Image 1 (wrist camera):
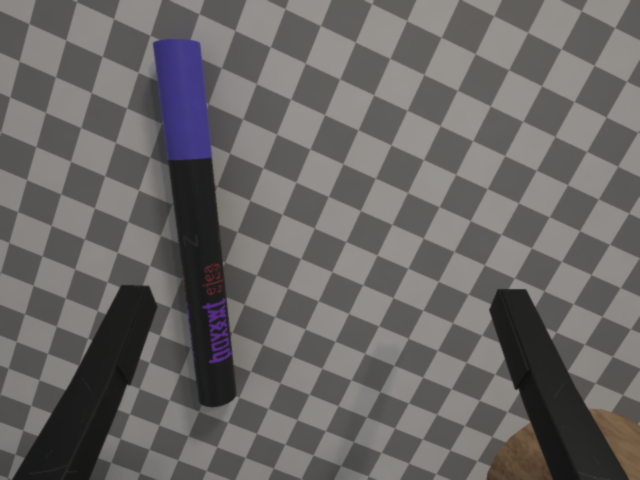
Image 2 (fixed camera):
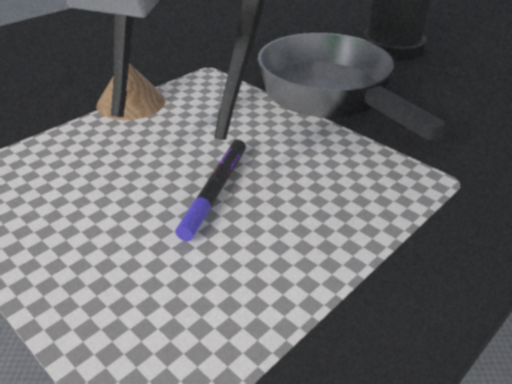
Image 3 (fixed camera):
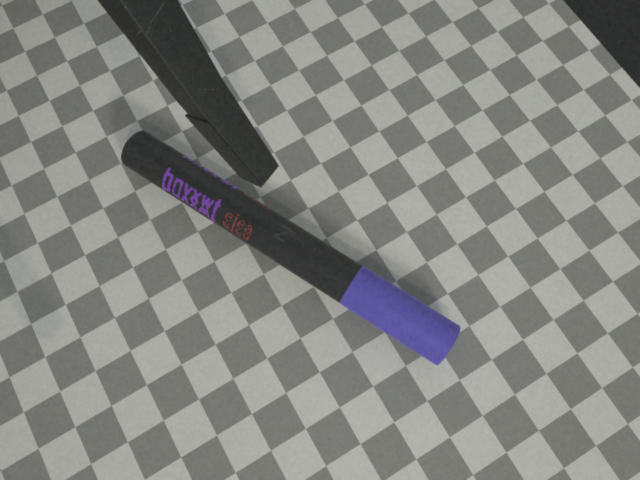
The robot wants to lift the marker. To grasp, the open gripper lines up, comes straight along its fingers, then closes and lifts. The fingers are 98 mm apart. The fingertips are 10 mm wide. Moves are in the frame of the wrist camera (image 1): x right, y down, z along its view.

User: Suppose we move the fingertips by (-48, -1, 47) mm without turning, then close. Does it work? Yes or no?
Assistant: Yes
